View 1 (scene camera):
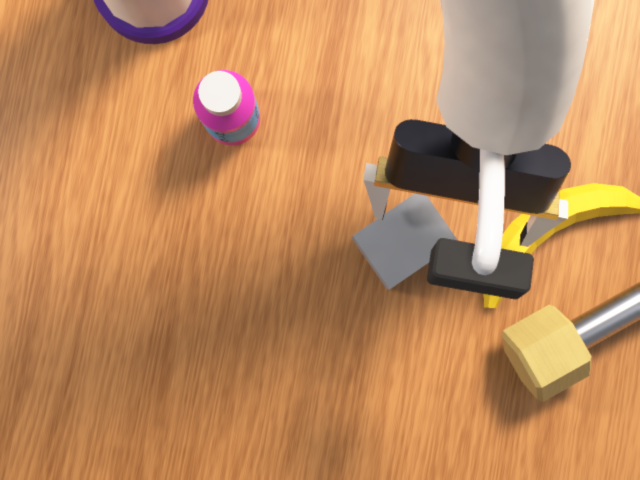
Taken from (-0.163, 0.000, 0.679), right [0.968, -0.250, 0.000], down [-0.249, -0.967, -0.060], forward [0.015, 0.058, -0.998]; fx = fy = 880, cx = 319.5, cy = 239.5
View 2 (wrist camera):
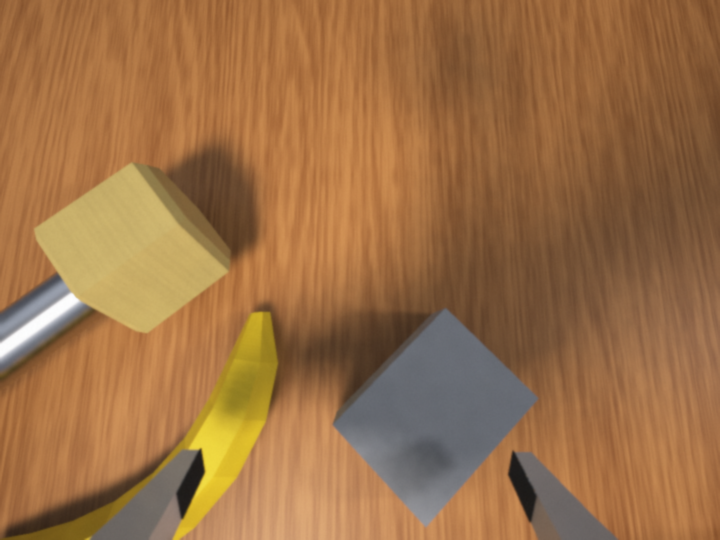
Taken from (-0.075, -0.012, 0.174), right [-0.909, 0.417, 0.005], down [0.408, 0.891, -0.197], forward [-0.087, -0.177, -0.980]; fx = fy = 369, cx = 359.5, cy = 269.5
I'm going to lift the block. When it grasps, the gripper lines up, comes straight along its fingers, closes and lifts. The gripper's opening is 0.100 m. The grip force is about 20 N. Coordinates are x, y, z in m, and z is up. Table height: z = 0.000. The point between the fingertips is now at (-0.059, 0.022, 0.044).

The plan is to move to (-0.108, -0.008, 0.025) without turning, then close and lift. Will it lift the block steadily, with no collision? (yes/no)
no

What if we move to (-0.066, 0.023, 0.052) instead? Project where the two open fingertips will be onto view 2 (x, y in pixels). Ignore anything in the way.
(216, 463) and (542, 466)

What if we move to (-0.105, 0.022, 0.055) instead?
(331, 403) and (657, 406)

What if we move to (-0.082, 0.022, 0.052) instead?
(264, 434) and (586, 436)

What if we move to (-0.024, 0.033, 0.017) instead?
(155, 508) and (416, 510)

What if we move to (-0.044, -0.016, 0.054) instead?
(105, 372) and (423, 375)
